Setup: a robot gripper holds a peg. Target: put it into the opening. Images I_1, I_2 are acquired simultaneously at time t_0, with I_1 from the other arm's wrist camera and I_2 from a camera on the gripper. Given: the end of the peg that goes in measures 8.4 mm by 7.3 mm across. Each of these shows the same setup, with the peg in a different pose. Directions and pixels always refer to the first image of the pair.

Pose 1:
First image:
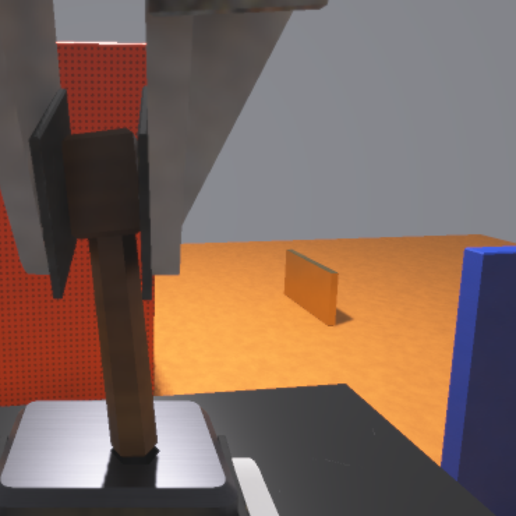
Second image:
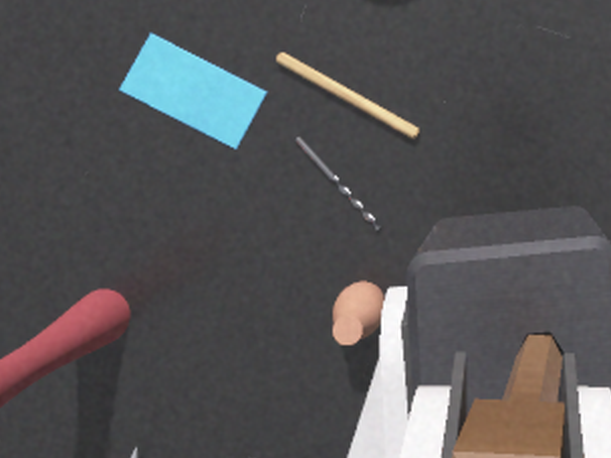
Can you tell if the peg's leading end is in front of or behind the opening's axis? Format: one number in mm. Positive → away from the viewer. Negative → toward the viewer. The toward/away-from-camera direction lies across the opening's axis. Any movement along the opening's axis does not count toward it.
0.1
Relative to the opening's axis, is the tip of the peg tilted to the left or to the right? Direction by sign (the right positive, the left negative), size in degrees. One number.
6
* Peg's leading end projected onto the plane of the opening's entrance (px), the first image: (134, 450)

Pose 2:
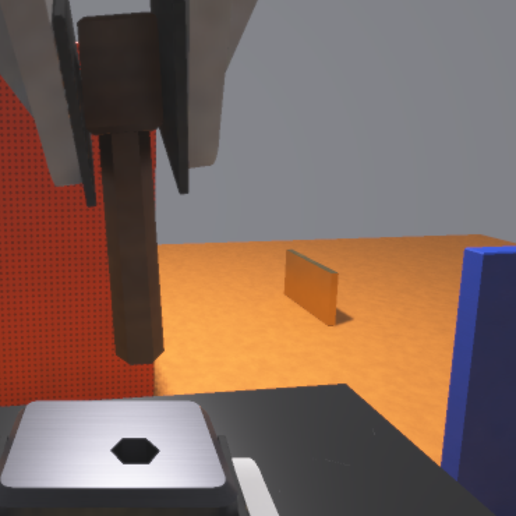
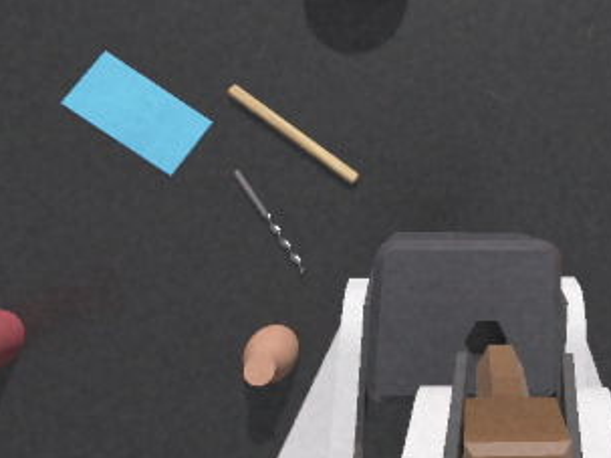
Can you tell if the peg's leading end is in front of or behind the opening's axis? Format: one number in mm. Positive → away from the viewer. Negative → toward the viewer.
-1.0
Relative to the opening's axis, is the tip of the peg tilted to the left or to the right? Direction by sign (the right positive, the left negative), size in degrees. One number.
4
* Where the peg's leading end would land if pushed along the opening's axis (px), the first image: (139, 454)

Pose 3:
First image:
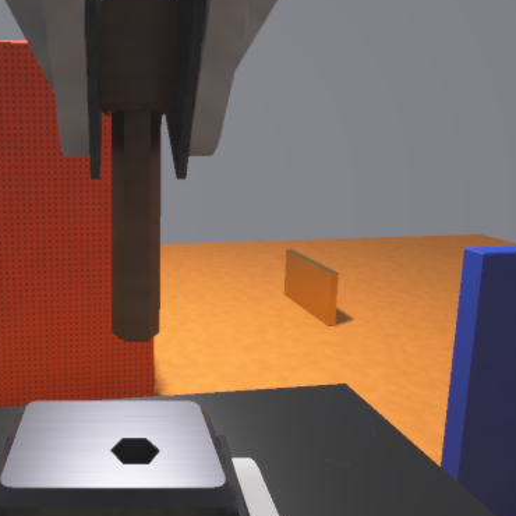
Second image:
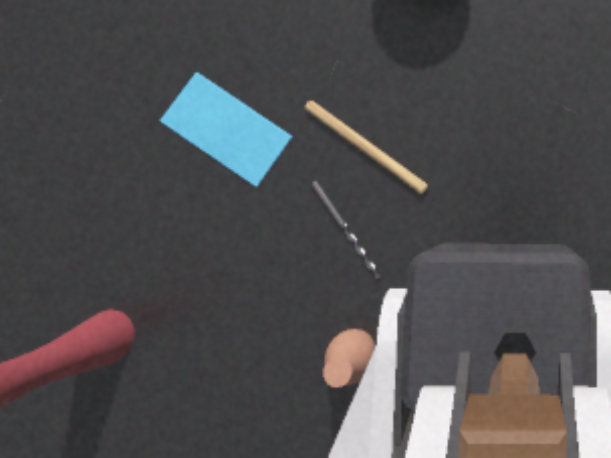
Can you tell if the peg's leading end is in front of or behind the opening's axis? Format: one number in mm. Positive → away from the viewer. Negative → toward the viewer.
0.0
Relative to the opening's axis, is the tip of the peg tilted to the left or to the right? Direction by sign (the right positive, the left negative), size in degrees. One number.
0
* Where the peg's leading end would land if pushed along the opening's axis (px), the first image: (135, 450)

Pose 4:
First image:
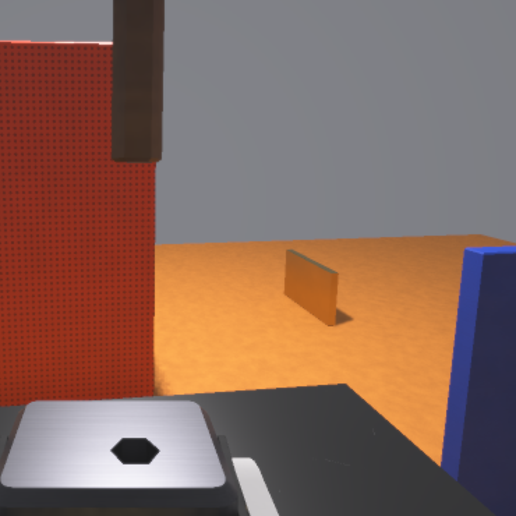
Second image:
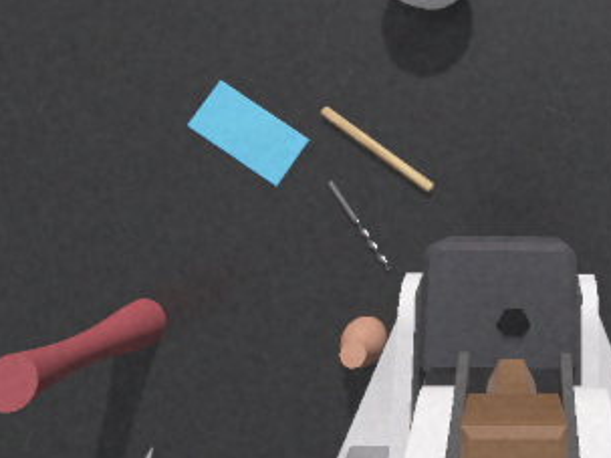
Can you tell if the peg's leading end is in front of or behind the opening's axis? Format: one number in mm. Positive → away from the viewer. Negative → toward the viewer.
-1.6
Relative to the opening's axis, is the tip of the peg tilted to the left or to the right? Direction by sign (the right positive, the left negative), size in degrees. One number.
-1
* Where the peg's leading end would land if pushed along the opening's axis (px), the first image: (135, 455)
